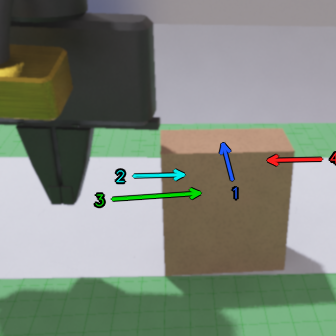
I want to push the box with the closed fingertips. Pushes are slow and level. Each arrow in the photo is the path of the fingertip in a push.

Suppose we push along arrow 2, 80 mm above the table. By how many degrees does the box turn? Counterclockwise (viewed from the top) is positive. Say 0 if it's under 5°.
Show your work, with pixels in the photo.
The push goes from (134, 175) to (183, 174).
In the photo, it goes mostly right.
The center of mass is at (223, 201). Projected to the push's height, it's at (224, 163).
The push's line passes below the center of mass.
Pushing right, below the center of mass, turns it counterclockwise.
Answer: 10
